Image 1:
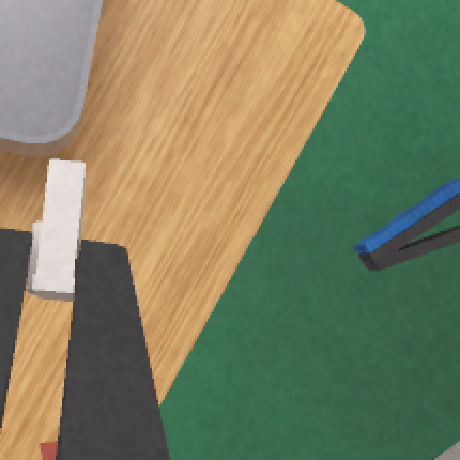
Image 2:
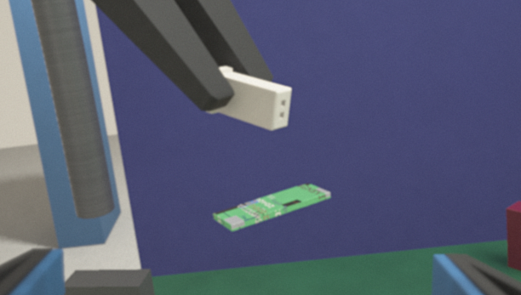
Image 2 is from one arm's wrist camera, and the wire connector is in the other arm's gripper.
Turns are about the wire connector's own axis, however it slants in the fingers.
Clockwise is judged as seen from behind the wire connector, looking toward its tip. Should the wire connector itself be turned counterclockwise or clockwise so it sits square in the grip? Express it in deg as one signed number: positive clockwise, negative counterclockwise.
5
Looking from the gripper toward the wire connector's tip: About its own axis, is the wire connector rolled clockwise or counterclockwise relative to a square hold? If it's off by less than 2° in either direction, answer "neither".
Counterclockwise
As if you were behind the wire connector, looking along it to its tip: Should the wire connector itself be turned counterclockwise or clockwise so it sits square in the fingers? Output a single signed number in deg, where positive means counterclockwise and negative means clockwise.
-5
